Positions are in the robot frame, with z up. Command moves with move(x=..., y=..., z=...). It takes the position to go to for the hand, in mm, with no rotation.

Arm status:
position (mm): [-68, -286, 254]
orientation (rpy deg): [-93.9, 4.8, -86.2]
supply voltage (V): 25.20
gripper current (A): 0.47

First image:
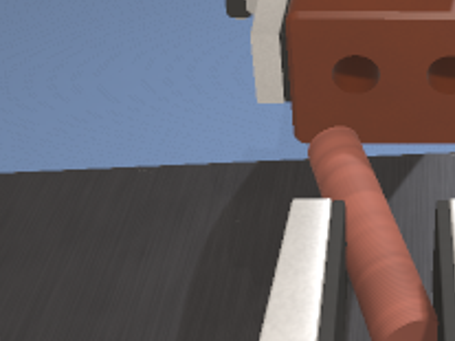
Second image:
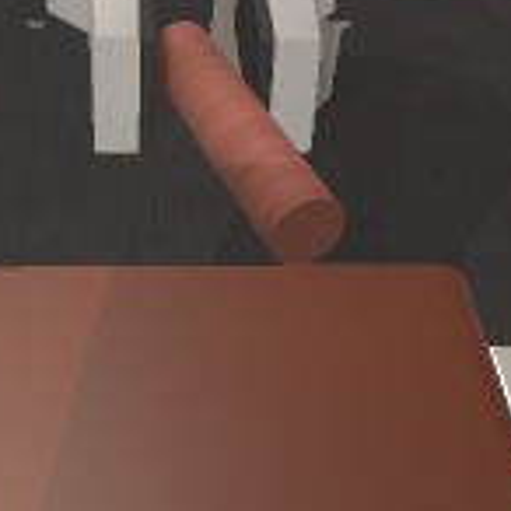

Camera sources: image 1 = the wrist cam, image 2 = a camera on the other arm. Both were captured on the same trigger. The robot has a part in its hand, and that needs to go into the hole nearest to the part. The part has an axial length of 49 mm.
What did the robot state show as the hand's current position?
[-68, -286, 254]

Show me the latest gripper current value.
0.47 A
